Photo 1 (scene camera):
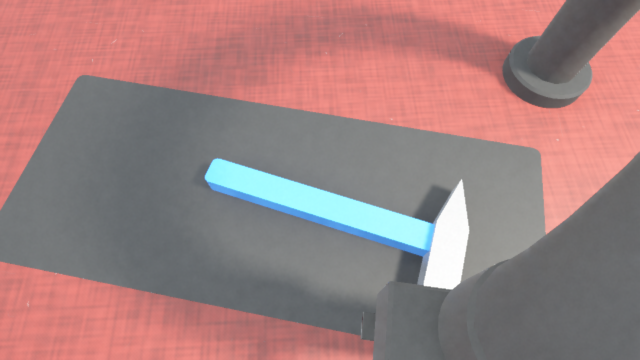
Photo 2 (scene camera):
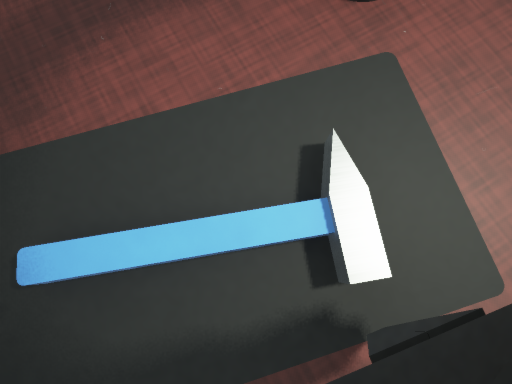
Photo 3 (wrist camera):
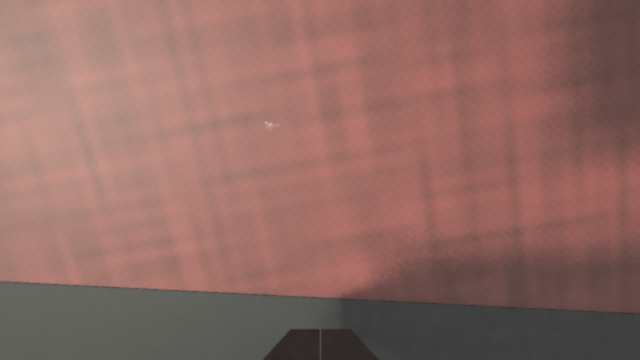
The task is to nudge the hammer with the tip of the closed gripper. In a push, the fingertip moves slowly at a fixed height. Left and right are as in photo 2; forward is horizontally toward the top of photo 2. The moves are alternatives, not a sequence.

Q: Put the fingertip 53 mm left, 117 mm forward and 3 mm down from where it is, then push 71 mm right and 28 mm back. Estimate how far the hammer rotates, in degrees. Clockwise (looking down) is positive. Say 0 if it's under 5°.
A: 55

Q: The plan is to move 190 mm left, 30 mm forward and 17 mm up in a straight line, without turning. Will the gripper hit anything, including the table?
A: No

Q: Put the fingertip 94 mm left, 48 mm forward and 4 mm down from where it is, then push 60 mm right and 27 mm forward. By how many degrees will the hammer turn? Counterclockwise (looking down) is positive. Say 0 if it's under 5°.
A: -20

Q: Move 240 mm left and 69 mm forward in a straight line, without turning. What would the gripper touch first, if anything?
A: The hammer

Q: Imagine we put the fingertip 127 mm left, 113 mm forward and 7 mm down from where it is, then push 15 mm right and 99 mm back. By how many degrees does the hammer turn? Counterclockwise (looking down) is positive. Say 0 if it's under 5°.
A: 38

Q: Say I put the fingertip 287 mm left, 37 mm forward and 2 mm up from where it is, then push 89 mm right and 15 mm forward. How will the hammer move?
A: It slides along with almost no turn.

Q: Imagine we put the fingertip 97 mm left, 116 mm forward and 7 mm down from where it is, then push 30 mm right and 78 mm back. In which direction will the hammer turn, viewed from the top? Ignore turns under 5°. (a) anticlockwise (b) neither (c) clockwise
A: a

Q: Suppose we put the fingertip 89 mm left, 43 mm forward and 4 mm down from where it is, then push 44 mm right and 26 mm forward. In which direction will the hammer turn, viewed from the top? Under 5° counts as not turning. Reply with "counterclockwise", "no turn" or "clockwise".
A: clockwise

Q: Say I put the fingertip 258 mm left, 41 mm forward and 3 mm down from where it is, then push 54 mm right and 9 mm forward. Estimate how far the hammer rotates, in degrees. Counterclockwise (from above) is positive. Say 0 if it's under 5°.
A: 0

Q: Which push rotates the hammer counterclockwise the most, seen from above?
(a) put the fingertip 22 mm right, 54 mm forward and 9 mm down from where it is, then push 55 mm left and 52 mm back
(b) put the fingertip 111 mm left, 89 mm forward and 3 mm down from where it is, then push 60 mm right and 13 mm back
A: (b)
